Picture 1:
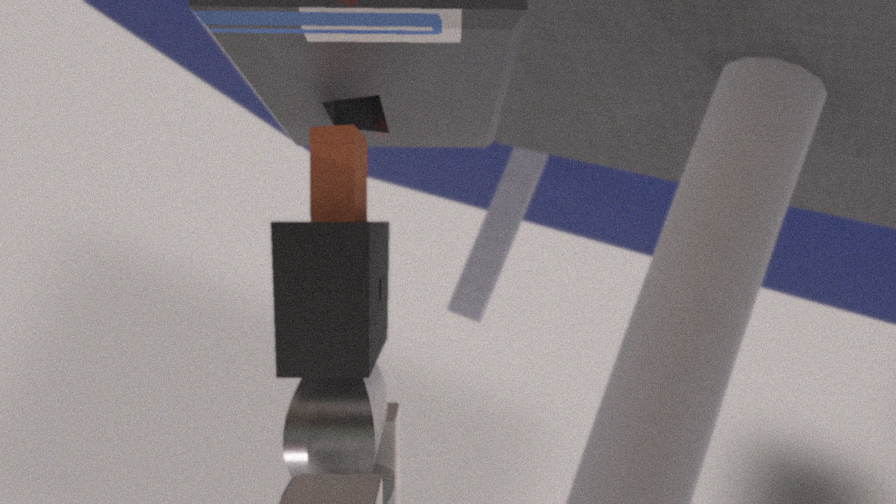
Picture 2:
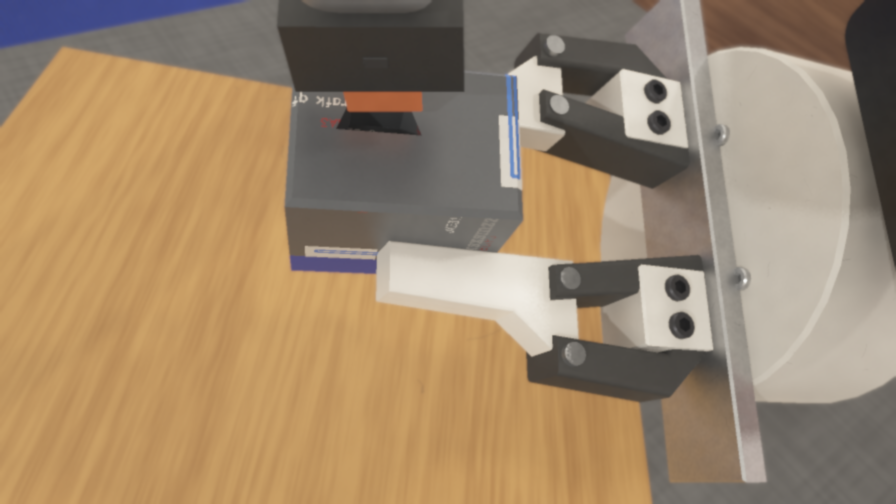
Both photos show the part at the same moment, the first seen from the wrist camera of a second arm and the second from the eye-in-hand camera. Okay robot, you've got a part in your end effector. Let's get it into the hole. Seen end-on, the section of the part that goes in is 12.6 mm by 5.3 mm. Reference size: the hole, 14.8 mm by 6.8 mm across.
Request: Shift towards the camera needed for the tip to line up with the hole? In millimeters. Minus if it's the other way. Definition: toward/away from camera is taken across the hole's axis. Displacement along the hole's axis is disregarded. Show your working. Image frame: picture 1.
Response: Picture 1: tip at (338, 131), hole at (356, 115)
Picture 2: tip at (385, 98), hole at (379, 114)
Let g be the gap along the axis, d the offset away from picture 1's camera, and s the offset to the right in picture 1
s ≈ -2.1 mm
In picture 1 it looks 1.9 mm out along the axis: 0.95 g + 0.3 d = 1.9
In picture 2 it looks 0.5 mm across the axis (right is positive): -1.0 d = 0.5
Solving: g = 2.2 mm, d = -0.5 mm
Answer: -0.5
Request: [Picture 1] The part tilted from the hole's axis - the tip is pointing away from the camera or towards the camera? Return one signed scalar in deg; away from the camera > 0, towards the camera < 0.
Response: -9
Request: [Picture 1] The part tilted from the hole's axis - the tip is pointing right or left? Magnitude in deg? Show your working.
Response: Tip at (338, 131)
30 mm back along its center line: (340, 380)
If it were straight, that would be at (332, 387)
The difference has a component of 6.9 px right
At about 8.62 px/mm, that's 6.9 / 8.62 = 0.8 mm
Its rear end leans asin(0.8 / 30) = 2° that way, so its tip points left
Answer: Left, 2°
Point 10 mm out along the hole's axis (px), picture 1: (354, 197)
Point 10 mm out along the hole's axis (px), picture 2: (385, 84)
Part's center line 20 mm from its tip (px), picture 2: (375, 27)
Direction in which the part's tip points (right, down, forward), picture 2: [-0.02, 0.30, 0.95]
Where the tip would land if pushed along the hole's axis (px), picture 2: (384, 104)
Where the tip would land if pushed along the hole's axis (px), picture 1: (339, 113)
